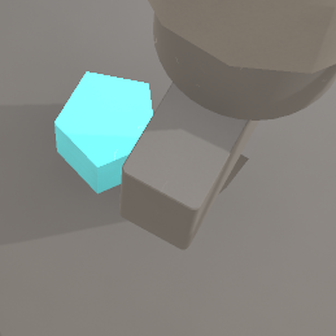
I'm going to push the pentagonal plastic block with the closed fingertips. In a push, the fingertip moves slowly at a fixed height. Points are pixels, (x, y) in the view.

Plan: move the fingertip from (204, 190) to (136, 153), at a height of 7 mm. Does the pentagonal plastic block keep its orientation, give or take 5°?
Yes.
